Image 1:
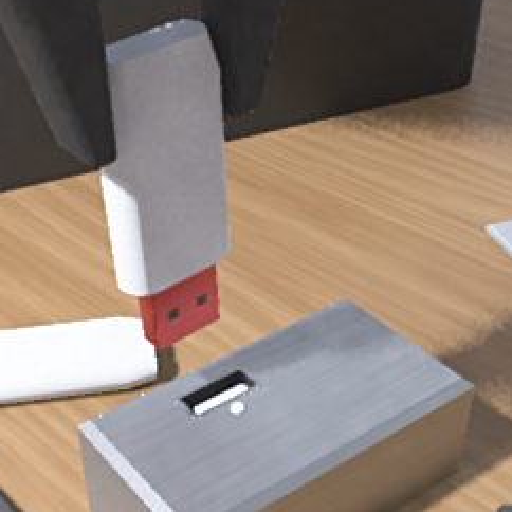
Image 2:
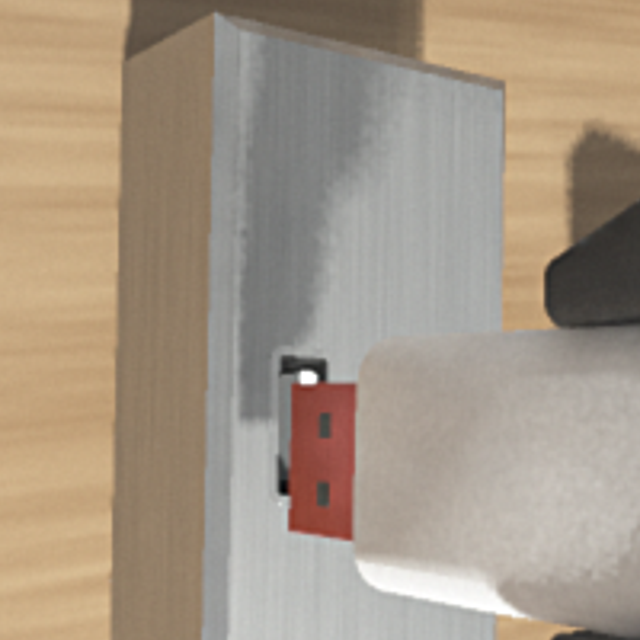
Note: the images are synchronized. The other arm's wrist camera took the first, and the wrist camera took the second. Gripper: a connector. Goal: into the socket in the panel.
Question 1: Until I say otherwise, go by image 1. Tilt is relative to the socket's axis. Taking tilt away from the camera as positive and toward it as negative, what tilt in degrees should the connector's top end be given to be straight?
+2°
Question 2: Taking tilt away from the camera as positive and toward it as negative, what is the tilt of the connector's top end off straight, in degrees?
-2°
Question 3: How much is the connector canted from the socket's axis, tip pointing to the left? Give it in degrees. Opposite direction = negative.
-2
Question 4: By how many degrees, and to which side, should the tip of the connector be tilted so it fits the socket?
2° to the left
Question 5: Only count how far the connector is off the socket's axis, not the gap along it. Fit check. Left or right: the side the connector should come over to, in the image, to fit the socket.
Right
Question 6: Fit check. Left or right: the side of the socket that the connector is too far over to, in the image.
Left
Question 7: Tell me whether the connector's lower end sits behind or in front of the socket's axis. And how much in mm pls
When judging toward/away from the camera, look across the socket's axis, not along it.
behind, 2.5 mm
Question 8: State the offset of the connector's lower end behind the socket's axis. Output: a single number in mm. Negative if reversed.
2.5
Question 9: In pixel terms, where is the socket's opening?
x=218, y=391
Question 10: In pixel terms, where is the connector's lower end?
x=182, y=329
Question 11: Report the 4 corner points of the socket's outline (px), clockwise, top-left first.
x=178, y=398, x=239, y=369, x=257, y=384, x=195, y=415
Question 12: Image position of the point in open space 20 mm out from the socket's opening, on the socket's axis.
x=216, y=291
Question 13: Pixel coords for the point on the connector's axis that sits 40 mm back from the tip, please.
x=156, y=92
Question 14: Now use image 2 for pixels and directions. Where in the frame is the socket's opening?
x=302, y=426
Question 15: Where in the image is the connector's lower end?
x=313, y=457
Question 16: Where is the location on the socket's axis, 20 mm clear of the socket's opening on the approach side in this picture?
x=427, y=418
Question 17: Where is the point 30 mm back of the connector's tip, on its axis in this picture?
x=540, y=474
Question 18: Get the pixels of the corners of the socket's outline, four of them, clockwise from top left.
x=279, y=354, x=328, y=358, x=325, y=496, x=276, y=495
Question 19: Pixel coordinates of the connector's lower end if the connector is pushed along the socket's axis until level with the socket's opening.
x=249, y=459
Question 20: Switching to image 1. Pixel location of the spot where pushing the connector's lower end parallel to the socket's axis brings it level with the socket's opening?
x=184, y=382
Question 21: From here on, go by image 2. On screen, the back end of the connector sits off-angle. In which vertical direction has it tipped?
Down
